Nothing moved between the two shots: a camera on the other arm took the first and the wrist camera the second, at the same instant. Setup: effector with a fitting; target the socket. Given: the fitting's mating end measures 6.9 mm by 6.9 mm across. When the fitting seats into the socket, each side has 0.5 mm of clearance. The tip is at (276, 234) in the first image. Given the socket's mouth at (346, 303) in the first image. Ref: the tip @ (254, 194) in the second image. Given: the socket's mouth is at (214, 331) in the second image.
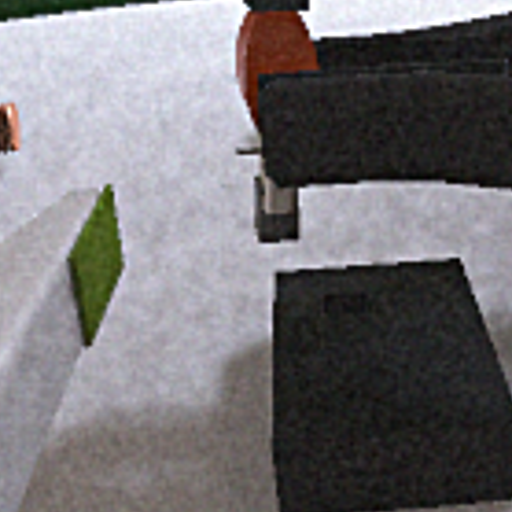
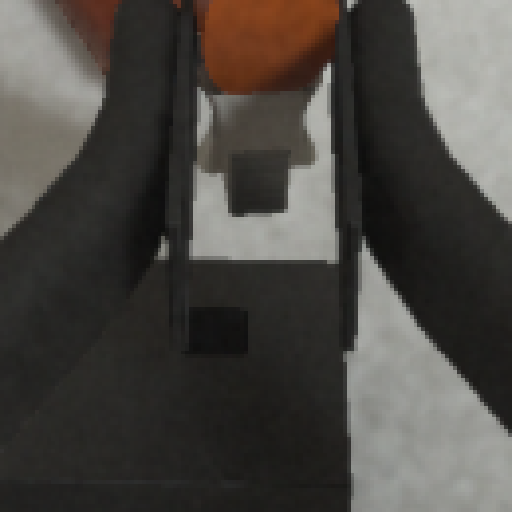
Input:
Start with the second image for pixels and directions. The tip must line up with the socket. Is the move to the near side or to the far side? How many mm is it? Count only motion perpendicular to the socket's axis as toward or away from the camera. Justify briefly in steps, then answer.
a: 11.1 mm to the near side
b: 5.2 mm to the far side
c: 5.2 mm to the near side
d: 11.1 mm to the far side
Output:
The second image: tip at (254, 194), socket at (214, 331)
The first image: tip at (276, 234), socket at (346, 303)
Let g be the gap along the axis, d the offset away from the second image's camera, and s the offset to the right in the second image
s ≈ 4.4 mm
In the second image it looks 16.2 mm out along the axis: 0.69 g + 0.72 d - 0.01 s = 16.2
In the first image it looks -11.2 mm across the axis (right is positive): -1.0 d - 0.03 s = -11.2
Solving: g = 12.0 mm, d = 11.1 mm
Answer: a
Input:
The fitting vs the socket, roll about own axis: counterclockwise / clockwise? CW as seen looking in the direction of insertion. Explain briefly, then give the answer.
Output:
Across its tip, its midline runs from (226, 197) to (283, 192)
Matched to the socket, that would run from (225, 194) to (283, 195)
So it's rolled about 8° counterclockwise
Answer: counterclockwise
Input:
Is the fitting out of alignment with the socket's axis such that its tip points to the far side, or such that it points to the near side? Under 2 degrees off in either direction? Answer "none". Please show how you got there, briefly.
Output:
If it were straight, the fitting would be seen about 48° from end-on
It's seen about 45° from end-on
Its rear end leans 48 - 45 = 3° to the near side, so its tip points to the far side
Answer: far side
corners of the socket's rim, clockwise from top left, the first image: (322, 294), (367, 291), (371, 312), (324, 315)
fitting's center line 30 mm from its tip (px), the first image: (274, 63)
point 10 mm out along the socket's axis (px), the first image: (343, 250)
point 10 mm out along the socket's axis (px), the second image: (215, 270)
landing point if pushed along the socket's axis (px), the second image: (252, 266)
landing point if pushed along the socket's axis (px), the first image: (282, 296)
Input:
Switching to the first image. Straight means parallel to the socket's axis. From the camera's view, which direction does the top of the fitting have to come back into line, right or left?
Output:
Left
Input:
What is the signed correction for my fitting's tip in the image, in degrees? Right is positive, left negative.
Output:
4°
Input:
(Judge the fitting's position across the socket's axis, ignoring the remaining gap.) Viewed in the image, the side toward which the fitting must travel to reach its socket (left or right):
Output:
Right
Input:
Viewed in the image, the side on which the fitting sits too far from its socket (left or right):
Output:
Left
